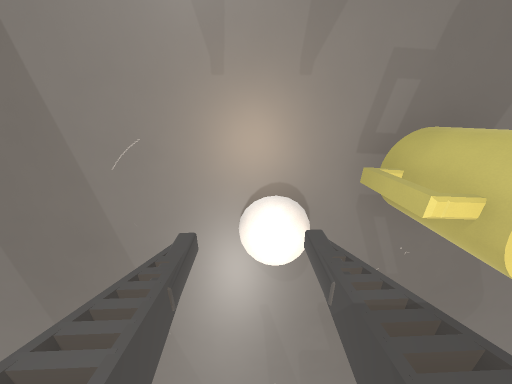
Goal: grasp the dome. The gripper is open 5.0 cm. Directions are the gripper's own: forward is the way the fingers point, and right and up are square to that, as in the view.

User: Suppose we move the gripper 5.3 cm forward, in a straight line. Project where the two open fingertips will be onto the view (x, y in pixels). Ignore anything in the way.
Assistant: [216, 197] and [284, 196]

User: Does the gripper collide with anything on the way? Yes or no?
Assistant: No
